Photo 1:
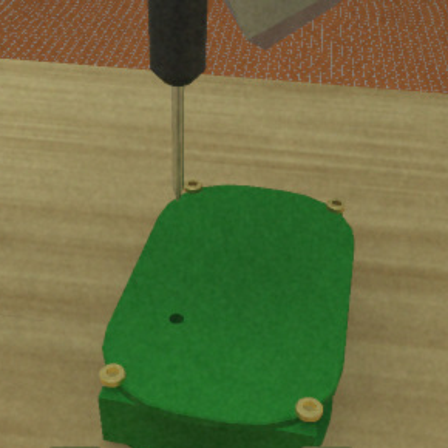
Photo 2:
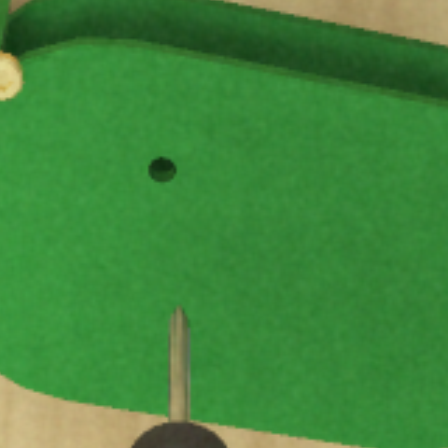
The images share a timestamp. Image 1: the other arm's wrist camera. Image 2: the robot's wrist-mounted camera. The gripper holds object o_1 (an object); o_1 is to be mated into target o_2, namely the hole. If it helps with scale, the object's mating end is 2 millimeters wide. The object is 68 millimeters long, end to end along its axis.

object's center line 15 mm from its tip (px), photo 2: (179, 400)
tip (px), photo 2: (179, 305)

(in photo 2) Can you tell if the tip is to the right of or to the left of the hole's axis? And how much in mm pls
right, 1.8 mm
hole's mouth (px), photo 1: (176, 318)
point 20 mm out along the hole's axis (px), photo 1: (176, 235)
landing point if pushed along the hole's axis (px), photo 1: (177, 312)
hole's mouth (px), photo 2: (162, 170)

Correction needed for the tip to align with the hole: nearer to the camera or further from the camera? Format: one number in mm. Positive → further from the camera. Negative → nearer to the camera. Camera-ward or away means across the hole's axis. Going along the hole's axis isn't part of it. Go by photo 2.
-0.2
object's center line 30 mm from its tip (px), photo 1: (177, 20)
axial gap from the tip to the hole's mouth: 26.0 mm
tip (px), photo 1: (178, 201)
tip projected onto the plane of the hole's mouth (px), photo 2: (178, 172)

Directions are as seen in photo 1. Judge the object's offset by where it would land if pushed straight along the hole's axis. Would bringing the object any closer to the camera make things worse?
No
